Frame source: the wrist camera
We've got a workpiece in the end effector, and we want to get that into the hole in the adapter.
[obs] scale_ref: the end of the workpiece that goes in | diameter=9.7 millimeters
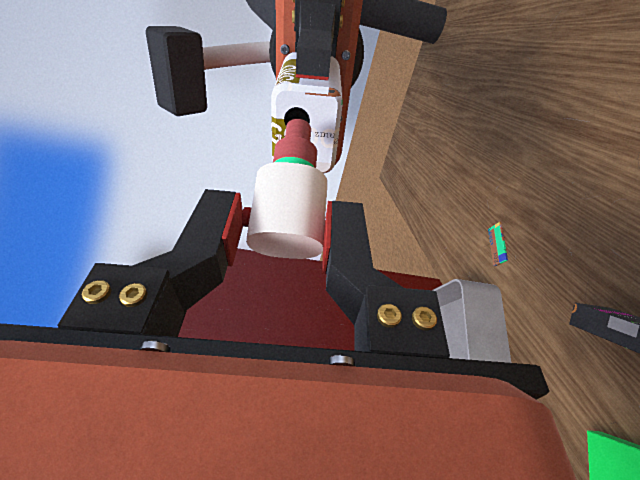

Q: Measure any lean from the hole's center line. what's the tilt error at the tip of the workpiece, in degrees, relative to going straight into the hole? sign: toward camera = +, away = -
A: +25°
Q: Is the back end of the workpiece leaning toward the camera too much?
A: No
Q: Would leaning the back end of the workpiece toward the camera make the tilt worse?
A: No
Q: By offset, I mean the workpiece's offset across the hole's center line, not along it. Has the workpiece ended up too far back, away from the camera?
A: No
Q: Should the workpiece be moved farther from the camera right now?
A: Yes
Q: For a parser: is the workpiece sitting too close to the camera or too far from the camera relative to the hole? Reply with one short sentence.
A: It is too close to the camera.
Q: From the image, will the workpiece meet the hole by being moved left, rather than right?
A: Yes
